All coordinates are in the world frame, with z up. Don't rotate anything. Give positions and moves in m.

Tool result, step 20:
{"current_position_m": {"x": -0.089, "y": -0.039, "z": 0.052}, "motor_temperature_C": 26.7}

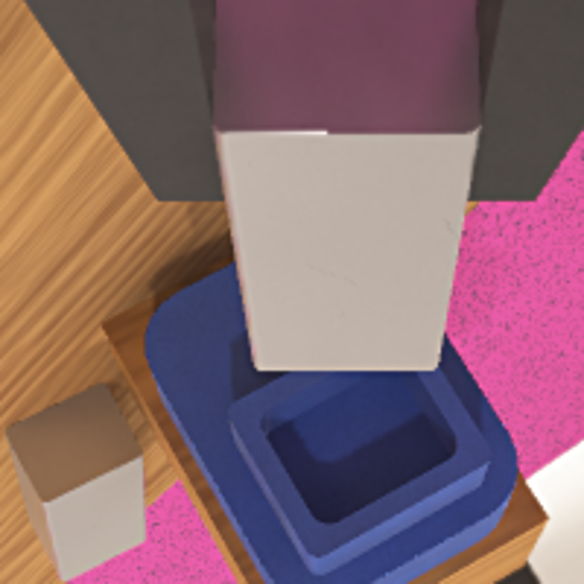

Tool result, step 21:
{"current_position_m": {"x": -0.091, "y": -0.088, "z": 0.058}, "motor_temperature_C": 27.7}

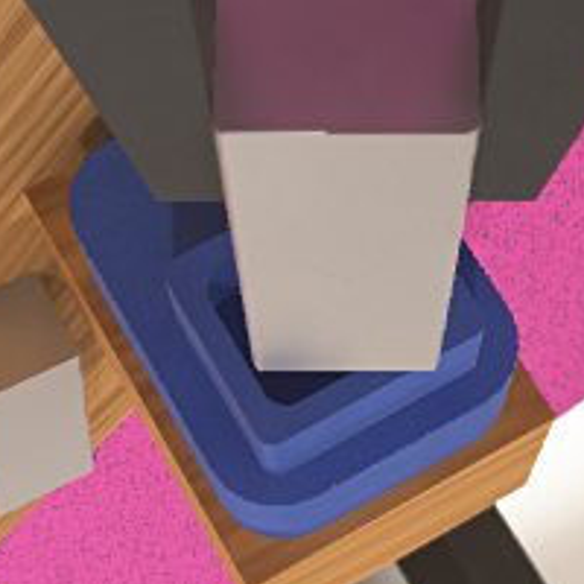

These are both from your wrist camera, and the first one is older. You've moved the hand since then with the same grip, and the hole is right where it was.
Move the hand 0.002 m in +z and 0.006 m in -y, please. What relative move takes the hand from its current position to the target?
{"x": 0.000, "y": -0.006, "z": 0.002}
